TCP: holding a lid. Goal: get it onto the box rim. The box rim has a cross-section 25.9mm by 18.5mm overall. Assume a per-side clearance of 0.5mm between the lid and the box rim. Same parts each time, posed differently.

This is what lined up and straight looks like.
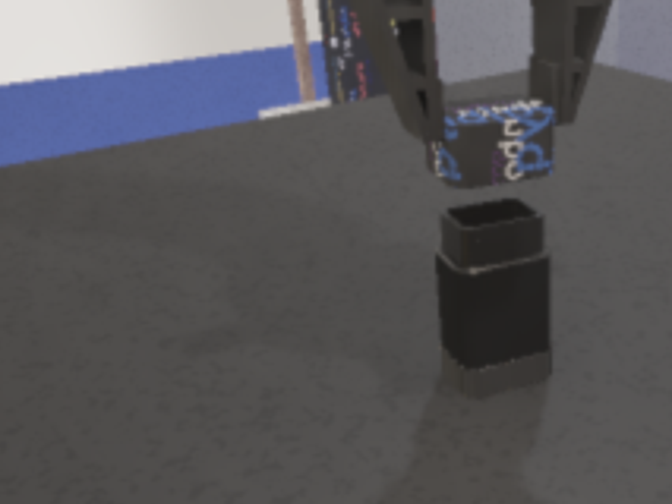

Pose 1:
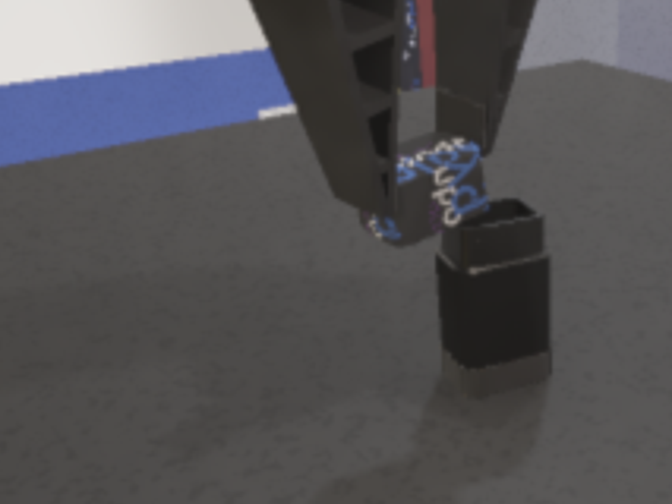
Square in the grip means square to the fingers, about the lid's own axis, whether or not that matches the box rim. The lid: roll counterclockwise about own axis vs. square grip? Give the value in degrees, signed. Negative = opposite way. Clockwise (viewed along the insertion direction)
-20
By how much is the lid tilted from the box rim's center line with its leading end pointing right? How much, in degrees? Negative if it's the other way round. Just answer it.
8
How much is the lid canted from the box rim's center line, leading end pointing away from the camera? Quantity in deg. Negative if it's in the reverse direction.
5
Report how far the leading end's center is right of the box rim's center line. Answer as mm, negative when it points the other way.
-18

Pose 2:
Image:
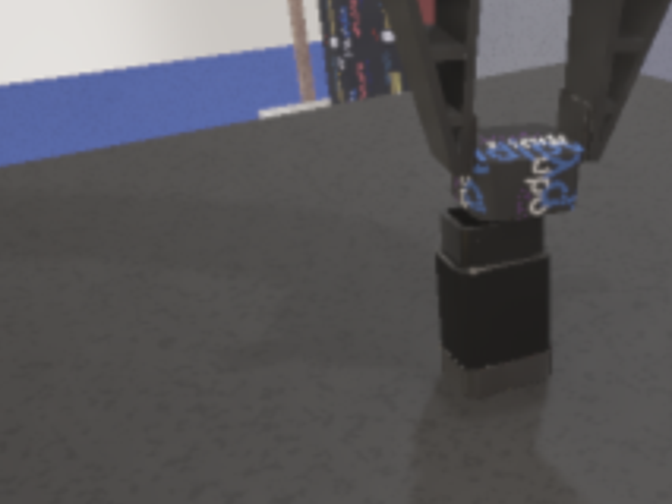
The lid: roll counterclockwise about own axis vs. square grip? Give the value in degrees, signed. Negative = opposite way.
0
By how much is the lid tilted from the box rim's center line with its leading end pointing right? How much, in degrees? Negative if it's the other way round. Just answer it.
-5
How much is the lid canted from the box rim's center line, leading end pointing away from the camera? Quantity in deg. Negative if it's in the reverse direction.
4
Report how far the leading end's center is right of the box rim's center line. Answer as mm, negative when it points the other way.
6

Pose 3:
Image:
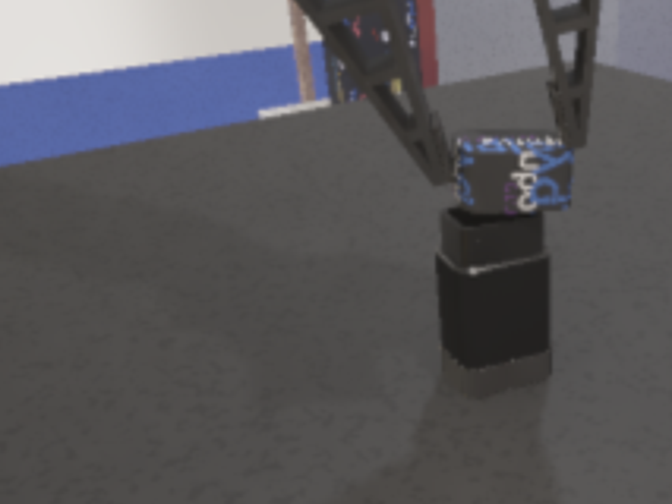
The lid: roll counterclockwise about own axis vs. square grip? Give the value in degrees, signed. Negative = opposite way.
11
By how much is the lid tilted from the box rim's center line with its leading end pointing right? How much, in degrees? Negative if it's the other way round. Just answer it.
-3
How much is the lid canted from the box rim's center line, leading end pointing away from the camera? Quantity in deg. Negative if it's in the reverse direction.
-1
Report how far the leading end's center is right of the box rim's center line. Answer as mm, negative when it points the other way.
6

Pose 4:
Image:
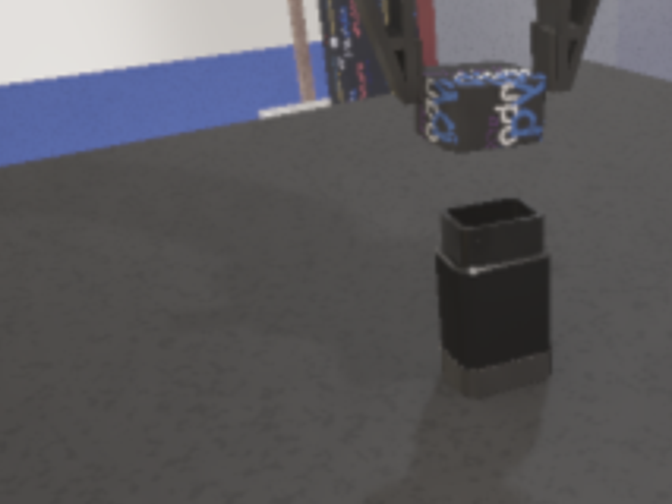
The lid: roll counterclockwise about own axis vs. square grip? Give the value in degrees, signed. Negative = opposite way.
15
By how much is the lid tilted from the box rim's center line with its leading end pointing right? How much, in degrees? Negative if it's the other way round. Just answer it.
-4
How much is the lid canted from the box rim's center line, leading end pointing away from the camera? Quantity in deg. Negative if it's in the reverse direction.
0
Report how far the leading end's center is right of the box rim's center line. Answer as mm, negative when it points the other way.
-3

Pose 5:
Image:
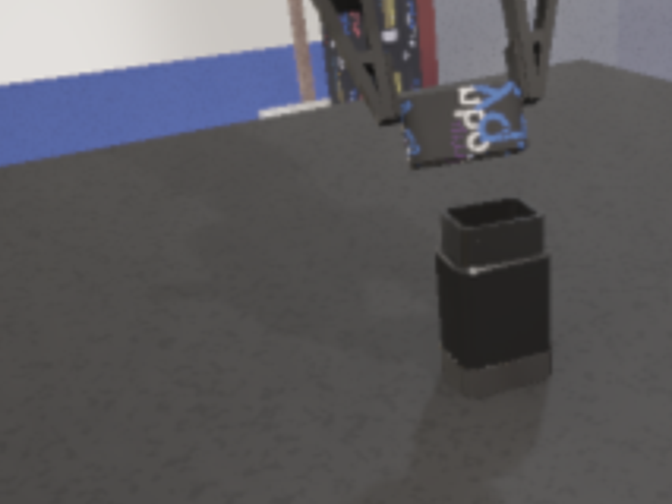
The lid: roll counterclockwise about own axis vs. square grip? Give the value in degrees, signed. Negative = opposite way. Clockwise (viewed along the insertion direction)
0
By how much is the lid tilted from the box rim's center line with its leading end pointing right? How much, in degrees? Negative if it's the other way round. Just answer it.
8
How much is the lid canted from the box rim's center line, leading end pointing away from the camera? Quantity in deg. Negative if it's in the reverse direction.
-21
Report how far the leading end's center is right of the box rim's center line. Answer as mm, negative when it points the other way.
-6

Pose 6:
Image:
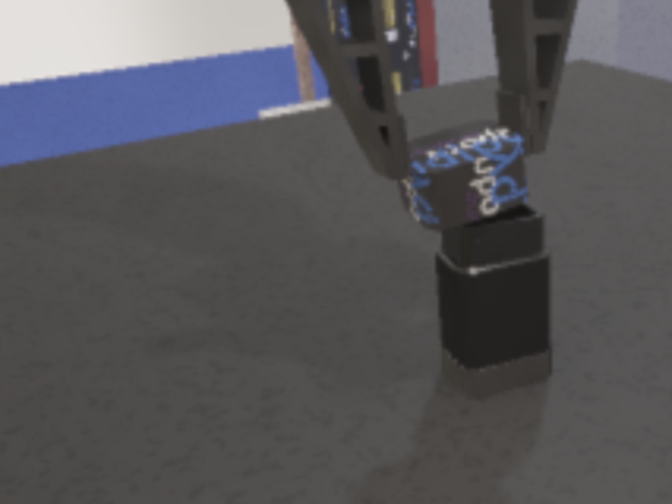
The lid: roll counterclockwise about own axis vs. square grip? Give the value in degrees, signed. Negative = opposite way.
3
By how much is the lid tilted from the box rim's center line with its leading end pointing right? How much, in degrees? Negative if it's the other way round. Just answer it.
6
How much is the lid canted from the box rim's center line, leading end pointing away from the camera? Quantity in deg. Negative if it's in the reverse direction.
6
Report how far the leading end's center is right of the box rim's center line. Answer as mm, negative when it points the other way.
-7

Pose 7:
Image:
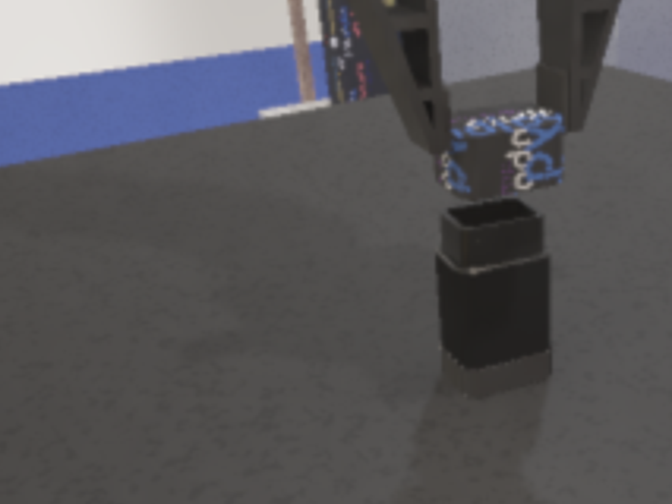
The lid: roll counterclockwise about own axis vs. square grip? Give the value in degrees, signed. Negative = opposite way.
0
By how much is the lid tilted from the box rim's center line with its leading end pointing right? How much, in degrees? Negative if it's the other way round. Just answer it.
2
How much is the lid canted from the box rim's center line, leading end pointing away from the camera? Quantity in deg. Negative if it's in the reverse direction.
1
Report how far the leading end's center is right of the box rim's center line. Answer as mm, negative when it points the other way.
2
